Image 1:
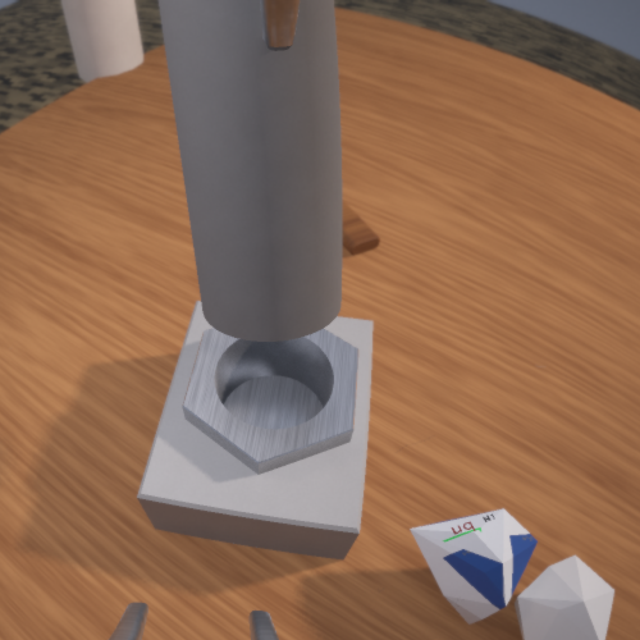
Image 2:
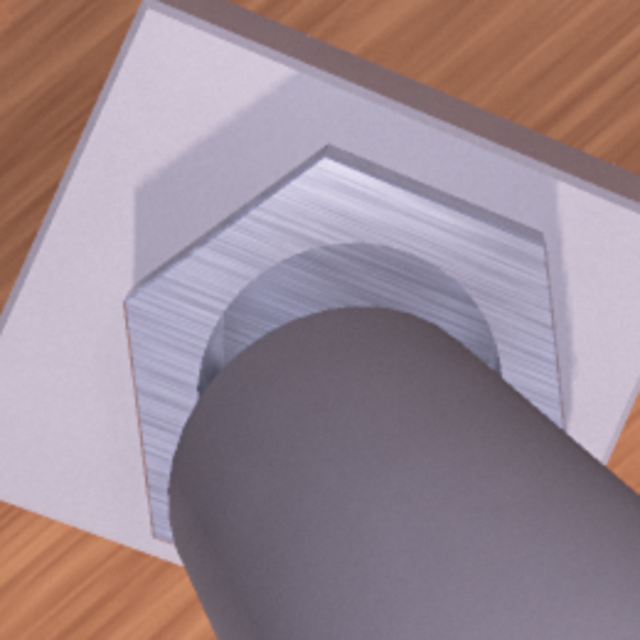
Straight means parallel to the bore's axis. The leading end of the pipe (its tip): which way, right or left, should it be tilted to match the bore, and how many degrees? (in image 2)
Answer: Right, 18°
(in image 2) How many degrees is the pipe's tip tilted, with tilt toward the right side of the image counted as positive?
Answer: -18°
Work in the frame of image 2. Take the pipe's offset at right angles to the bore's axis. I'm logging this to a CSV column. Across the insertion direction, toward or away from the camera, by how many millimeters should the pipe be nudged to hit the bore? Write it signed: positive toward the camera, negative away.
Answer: -1
